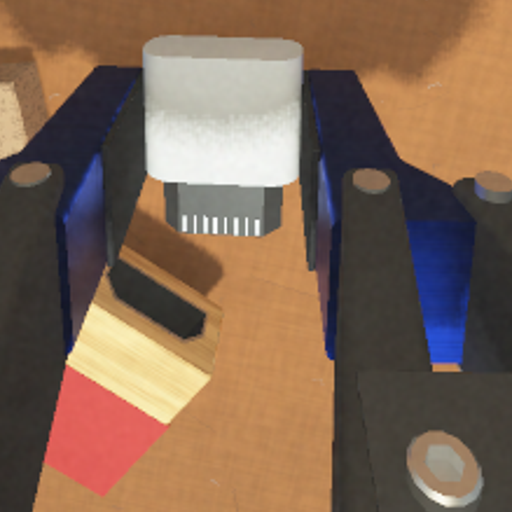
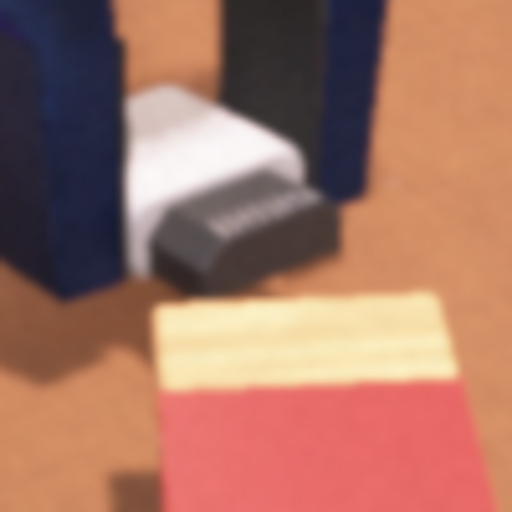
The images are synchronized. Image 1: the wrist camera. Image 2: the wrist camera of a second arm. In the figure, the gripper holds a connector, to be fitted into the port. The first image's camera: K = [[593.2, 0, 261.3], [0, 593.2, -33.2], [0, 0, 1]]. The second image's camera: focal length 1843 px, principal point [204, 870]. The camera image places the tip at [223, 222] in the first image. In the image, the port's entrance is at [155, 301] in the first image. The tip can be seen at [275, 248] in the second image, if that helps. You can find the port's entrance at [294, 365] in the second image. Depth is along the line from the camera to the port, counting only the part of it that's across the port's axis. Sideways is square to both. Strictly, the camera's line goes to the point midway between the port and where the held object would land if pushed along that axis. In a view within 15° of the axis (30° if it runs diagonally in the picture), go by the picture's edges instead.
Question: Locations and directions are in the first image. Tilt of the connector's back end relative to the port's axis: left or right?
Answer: Left
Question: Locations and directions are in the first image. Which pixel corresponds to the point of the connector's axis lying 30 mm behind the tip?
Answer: [223, 80]
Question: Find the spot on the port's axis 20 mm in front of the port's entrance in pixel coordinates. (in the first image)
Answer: [208, 239]
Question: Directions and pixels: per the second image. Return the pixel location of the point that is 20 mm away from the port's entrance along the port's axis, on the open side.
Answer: [279, 272]
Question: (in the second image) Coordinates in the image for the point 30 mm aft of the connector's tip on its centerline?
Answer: [133, 166]
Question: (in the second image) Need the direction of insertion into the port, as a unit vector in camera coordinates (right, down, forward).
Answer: [0.06, 0.75, -0.65]
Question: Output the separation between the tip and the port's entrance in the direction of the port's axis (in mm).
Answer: 25 mm
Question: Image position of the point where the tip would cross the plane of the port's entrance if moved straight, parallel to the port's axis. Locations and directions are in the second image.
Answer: [294, 365]
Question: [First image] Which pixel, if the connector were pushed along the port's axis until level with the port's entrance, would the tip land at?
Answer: [155, 301]
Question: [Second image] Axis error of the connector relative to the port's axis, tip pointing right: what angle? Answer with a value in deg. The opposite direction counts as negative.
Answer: 35
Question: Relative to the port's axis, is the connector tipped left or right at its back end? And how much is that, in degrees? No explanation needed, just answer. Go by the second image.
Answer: Left, 35°
